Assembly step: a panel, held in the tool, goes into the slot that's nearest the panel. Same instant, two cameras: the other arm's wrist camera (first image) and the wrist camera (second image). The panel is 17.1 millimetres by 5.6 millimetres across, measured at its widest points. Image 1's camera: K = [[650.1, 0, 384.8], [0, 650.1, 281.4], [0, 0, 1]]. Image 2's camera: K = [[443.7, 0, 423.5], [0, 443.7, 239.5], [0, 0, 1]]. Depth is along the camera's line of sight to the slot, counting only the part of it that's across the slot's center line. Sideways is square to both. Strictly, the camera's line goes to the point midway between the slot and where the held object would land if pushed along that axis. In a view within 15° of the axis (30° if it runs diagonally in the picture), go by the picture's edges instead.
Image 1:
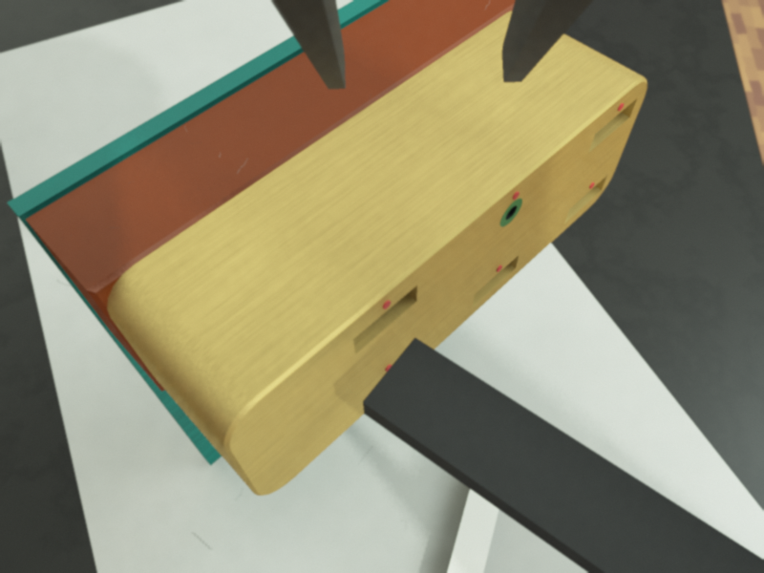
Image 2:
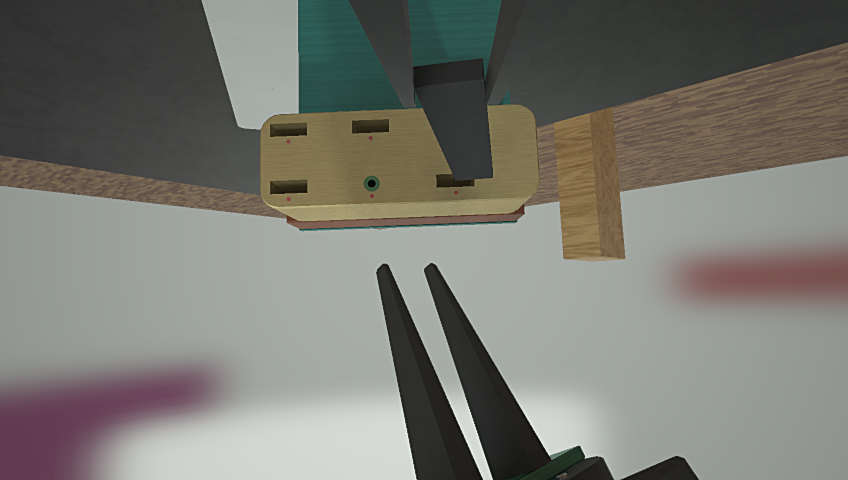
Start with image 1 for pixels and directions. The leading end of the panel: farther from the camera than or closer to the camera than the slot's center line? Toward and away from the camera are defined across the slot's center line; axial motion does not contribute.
Closer
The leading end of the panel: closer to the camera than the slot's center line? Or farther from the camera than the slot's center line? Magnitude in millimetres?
2.2 mm closer
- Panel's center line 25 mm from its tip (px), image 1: (498, 448)
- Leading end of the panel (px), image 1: (389, 374)
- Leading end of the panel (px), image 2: (474, 173)
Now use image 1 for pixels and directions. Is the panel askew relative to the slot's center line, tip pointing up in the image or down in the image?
Down
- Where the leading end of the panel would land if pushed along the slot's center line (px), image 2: (472, 178)
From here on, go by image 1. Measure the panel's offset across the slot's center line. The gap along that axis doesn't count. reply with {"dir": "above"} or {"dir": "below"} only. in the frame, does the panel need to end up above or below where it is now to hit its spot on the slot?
{"dir": "above"}
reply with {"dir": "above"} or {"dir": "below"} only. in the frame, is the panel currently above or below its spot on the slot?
{"dir": "below"}
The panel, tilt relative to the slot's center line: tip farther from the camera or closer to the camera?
Closer
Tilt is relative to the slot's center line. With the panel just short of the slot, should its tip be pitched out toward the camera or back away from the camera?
Back away from the camera
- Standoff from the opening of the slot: 9.1 mm
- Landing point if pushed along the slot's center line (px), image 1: (357, 345)
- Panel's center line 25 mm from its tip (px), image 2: (470, 158)
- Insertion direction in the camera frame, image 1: [-0.70, -0.59, 0.40]
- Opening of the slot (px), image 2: (455, 180)
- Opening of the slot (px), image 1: (386, 319)
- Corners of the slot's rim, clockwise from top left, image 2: (436, 174), (473, 172), (474, 186), (436, 187)
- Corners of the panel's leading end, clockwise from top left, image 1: (414, 337), (414, 350), (363, 413), (361, 401)
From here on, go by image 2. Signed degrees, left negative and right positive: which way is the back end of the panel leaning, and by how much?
-9°
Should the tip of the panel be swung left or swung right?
It should be swung left.
